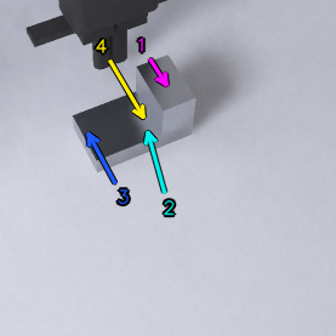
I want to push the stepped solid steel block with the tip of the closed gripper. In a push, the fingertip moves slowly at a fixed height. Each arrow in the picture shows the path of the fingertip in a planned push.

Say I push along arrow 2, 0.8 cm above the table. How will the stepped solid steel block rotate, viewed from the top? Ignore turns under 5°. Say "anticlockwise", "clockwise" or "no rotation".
no rotation
